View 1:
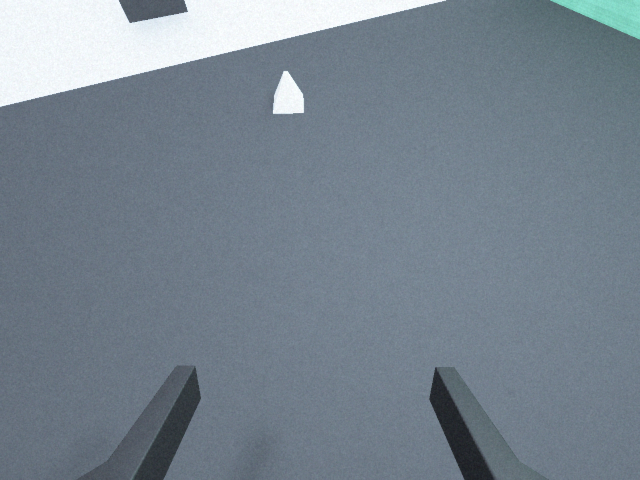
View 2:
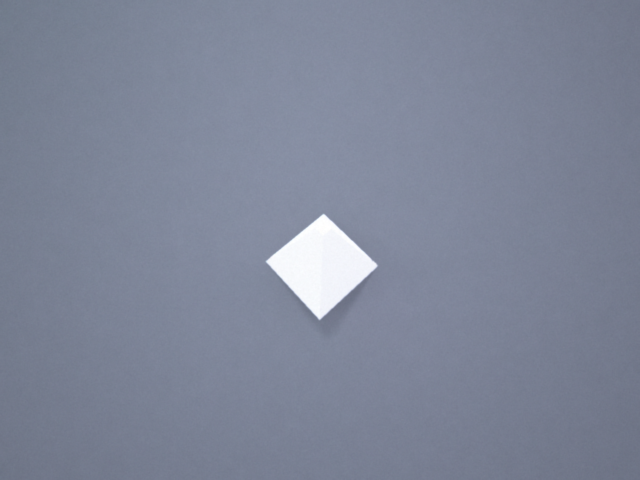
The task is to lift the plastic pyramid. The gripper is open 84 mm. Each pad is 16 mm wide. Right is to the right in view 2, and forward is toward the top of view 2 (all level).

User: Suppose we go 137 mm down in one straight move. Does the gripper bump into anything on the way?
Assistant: Yes
